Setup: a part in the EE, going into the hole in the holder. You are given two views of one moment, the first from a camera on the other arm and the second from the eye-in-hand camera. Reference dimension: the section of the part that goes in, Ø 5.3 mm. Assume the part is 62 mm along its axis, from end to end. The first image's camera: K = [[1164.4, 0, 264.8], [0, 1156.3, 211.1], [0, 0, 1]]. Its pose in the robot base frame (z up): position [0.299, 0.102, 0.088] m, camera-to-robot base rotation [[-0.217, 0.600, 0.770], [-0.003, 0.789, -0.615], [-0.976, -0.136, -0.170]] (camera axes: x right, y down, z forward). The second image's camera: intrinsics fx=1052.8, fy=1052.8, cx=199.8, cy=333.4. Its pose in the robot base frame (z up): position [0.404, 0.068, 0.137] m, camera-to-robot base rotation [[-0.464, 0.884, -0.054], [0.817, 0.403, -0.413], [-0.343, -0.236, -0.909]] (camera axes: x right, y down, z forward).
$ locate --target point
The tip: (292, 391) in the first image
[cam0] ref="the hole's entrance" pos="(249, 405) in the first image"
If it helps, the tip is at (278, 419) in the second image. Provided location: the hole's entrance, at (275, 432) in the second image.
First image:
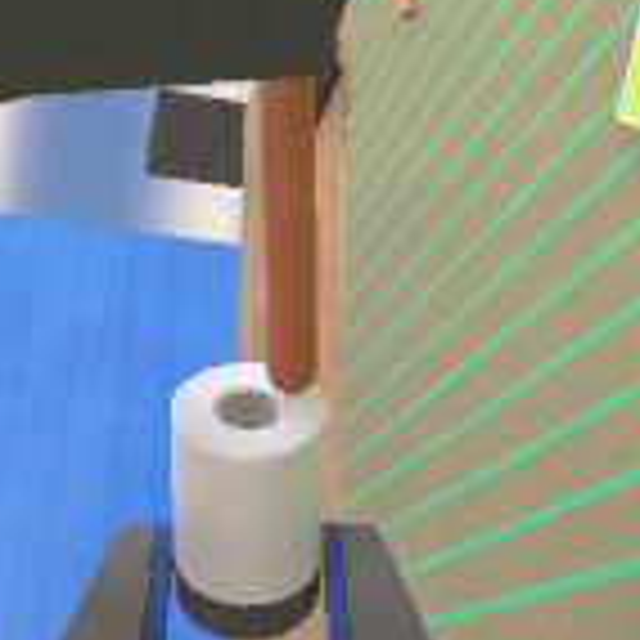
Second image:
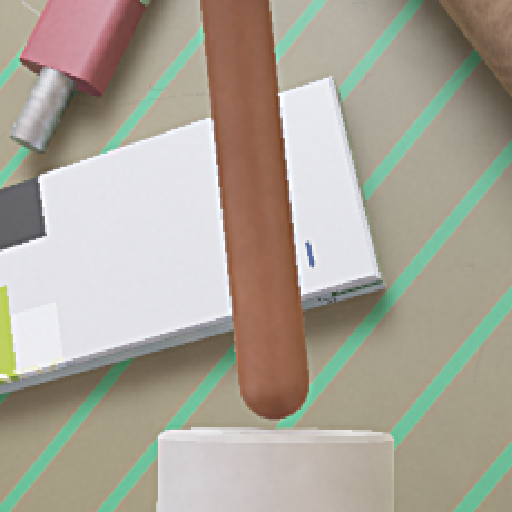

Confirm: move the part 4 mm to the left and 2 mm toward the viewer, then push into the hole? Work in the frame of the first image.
Not yet. Tilt the part's tail end 2° to the right and 6° toward the viewer, pivoting on its tip. Then make that move, and guide it straight in.

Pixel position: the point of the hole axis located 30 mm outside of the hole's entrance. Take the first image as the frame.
(252, 139)

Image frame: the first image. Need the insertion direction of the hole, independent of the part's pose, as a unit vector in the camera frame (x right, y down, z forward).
[-0.02, 0.89, 0.46]

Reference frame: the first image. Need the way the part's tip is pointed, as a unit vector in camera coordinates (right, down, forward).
[0.02, 0.93, 0.37]

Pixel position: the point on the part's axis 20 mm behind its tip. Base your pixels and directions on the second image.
(250, 153)

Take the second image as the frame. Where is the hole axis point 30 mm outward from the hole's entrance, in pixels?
(276, 8)

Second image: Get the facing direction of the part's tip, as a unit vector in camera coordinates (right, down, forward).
[0.10, 0.99, -0.06]

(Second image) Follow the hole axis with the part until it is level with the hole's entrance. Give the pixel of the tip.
(278, 429)

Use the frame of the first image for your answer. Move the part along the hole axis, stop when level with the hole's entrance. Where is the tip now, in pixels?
(292, 397)

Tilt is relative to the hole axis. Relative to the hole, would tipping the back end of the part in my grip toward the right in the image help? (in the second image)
Yes

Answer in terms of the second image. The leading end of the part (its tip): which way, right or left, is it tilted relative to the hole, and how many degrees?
Right, 6°
